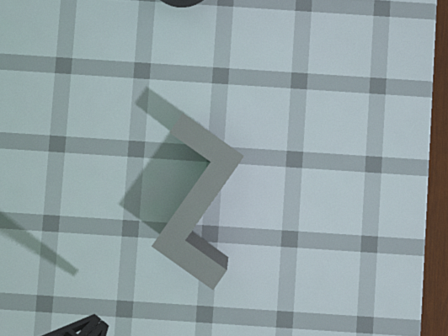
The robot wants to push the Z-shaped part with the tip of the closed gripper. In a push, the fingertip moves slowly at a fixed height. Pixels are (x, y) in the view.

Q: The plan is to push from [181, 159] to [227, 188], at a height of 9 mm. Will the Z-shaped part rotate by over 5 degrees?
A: Yes
